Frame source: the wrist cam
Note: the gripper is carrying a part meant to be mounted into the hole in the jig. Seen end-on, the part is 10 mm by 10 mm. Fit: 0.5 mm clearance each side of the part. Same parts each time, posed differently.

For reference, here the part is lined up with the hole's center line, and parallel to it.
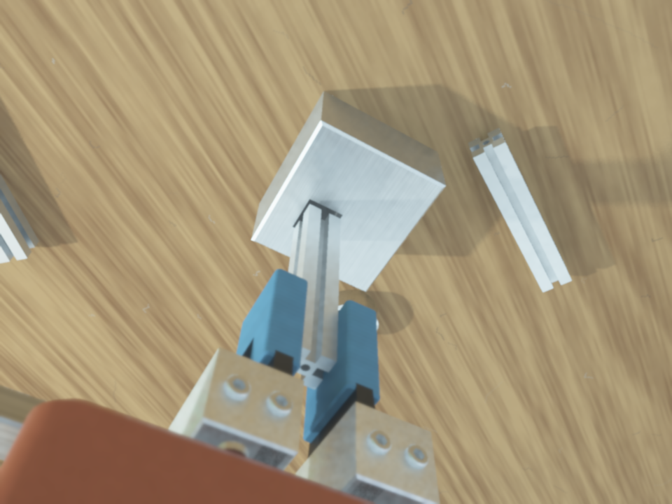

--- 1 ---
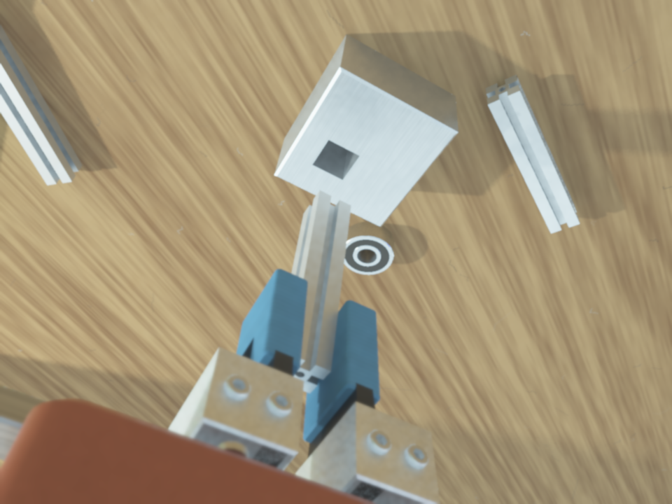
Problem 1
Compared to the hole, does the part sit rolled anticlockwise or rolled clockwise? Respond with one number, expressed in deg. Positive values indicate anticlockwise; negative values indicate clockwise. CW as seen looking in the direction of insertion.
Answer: 0
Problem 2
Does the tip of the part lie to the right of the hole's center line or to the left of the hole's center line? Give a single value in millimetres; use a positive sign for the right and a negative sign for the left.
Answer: -0.1
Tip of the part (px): x=327, y=209

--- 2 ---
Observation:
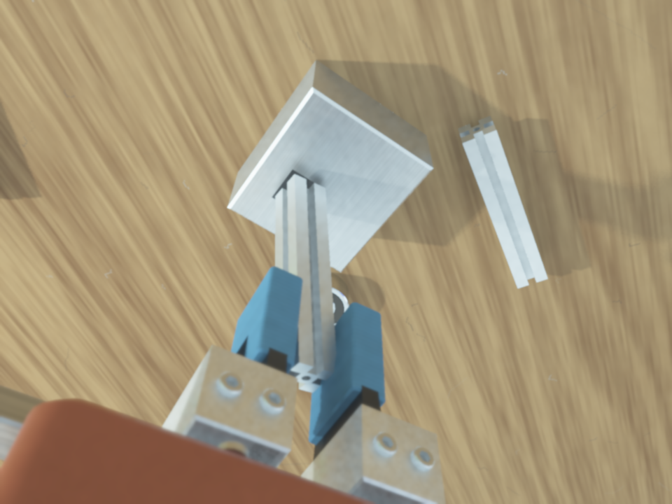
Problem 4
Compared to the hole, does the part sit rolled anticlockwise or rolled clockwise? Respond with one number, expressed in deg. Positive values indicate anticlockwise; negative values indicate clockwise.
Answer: 0
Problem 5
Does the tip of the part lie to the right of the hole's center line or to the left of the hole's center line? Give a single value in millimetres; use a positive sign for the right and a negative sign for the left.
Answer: 0.5
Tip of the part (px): x=300, y=192

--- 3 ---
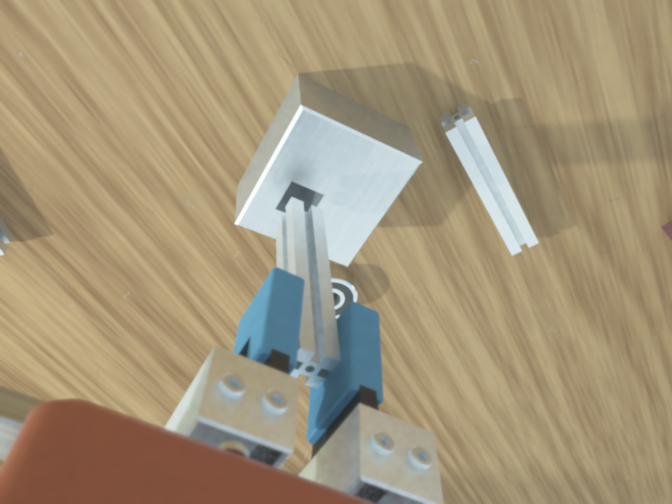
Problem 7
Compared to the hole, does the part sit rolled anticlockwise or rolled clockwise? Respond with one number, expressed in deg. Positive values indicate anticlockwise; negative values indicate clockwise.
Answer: 0
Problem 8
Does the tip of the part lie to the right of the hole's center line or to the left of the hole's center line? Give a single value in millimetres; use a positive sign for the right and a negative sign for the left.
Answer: -0.4
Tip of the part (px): x=299, y=216

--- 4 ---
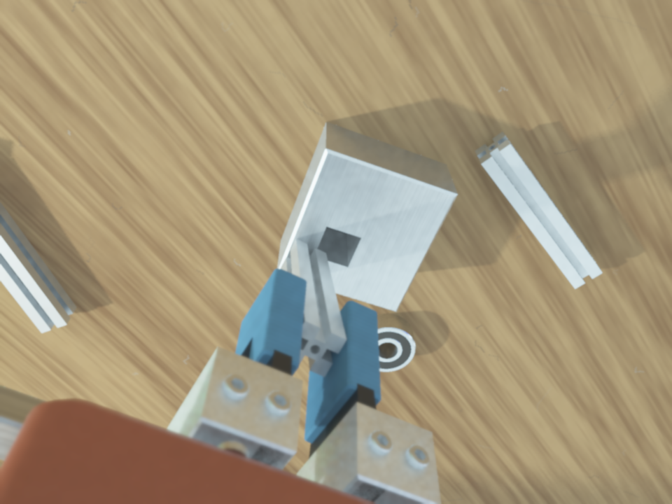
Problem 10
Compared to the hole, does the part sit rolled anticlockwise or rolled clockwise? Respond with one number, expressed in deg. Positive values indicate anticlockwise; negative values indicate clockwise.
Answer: -9
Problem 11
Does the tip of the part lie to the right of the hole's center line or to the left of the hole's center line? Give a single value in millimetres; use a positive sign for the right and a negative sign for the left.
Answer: -10.0
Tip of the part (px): x=303, y=260

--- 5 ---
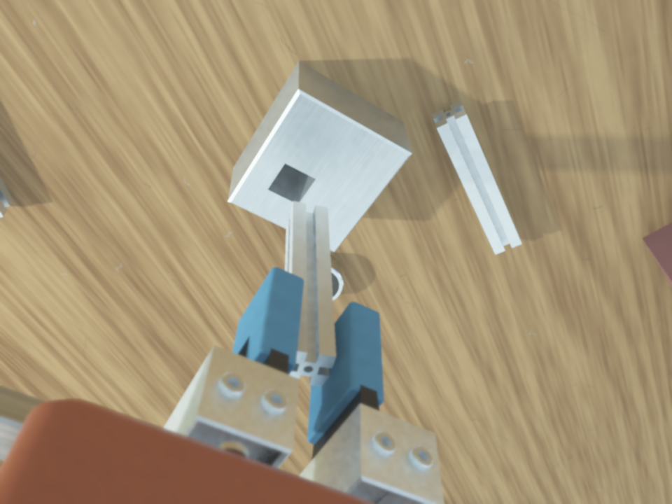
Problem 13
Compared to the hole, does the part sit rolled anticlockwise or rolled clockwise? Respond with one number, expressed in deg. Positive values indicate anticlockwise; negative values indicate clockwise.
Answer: 18
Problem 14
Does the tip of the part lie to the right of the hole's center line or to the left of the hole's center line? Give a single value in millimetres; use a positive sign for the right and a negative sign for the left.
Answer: 4.6
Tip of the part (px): x=306, y=218

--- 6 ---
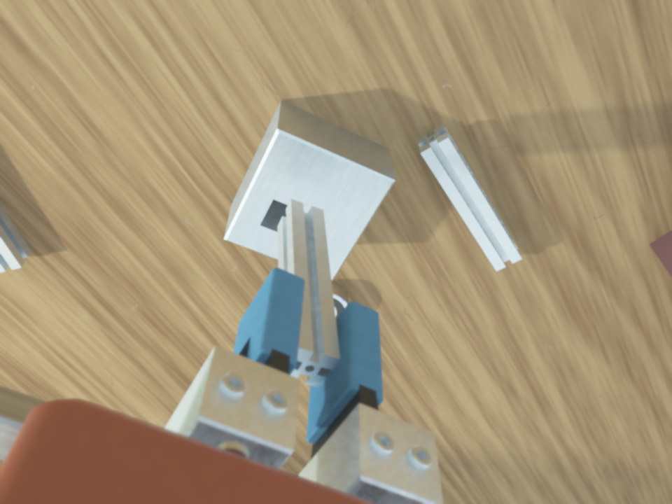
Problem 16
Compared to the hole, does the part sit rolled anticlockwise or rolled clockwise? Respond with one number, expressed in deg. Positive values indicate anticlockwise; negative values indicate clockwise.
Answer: 2
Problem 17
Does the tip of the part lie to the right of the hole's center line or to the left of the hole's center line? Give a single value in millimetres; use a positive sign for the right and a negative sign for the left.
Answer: 5.4
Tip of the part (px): x=300, y=217

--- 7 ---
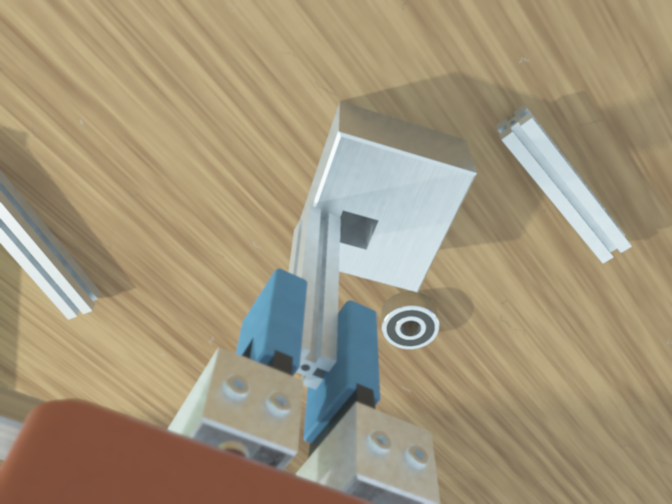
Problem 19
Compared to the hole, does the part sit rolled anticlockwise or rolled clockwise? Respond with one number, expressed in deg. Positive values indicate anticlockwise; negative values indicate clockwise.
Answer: -10
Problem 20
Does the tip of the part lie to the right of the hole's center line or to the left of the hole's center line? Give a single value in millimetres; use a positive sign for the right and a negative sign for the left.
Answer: -11.0
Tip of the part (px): x=317, y=224
